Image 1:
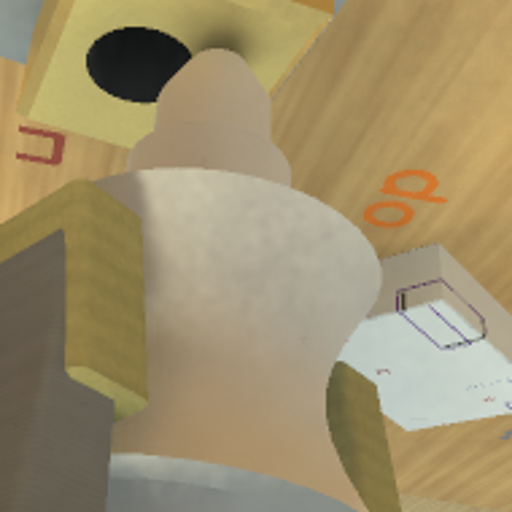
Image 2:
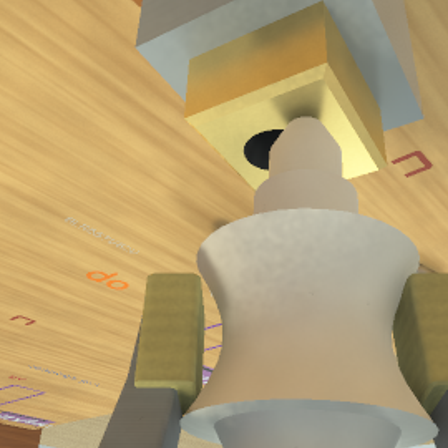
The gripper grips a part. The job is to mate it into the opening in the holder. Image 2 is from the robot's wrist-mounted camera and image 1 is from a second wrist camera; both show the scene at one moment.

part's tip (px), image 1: (218, 70)
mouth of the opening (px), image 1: (140, 66)
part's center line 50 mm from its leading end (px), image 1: (184, 410)
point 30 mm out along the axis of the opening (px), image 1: (116, 248)
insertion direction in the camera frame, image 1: [0.12, -0.84, 0.54]
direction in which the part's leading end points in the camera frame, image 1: [0.14, -0.82, 0.55]
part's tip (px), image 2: (305, 129)
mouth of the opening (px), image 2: (276, 151)
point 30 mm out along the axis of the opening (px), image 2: (277, 267)
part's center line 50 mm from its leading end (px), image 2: (305, 353)
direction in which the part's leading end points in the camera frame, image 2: [0.05, -0.87, 0.49]
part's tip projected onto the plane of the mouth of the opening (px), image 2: (305, 124)
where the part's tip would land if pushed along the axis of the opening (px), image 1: (218, 63)
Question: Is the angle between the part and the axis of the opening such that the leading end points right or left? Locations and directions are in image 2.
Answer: right
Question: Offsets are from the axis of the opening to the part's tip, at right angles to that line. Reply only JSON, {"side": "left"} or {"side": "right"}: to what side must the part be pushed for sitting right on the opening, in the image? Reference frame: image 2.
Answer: {"side": "left"}
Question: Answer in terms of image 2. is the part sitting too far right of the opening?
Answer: yes
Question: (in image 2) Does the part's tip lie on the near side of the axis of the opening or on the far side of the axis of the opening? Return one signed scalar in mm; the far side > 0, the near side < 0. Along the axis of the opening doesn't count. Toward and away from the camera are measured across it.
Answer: -8.7
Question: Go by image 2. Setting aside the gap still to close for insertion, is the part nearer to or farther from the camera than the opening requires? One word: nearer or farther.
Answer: nearer
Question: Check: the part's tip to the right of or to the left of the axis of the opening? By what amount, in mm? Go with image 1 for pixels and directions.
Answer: right, 10.7 mm
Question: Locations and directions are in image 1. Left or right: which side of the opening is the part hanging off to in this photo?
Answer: right
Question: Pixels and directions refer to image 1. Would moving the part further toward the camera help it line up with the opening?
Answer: No
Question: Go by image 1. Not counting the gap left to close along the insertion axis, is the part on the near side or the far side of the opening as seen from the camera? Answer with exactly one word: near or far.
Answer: near
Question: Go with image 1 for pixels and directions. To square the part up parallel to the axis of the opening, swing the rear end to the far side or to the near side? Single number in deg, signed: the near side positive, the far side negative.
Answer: -1
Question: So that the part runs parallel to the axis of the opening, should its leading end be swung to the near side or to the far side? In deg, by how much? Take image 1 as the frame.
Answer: near side, 1 degree
